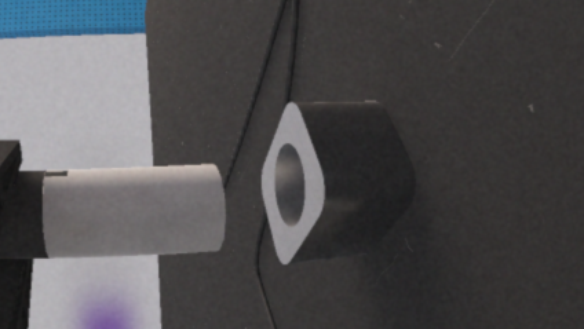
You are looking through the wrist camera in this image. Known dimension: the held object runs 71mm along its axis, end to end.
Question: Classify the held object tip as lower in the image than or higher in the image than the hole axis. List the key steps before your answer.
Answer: Tip at (216, 207), hole at (288, 185)
Gap along the axis ≈ 20.9 mm
Pushed straight in, it lands at (296, 202)
Its miss has a component of 17.4 px toward the bottom of the picture
Scale that way ≈ 3.9 px/mm
Offset = 17.4 / 3.9 = 4.5 mm
=> lower

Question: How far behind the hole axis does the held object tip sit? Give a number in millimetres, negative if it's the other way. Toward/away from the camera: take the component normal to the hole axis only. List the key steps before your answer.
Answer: Tip at (216, 207), hole at (288, 185)
Gap along the axis ≈ 20.9 mm
Pushed straight in, it lands at (296, 202)
Its miss has a component of 6.6 px toward the viewer
Scale that way ≈ 1.44 px/mm
Offset = 6.6 / 1.44 = 4.6 mm
=> -4.6
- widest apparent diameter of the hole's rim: 84 px
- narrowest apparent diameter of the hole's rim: 30 px
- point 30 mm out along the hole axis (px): (175, 191)
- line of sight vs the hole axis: 69°
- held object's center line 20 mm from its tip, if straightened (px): (133, 211)
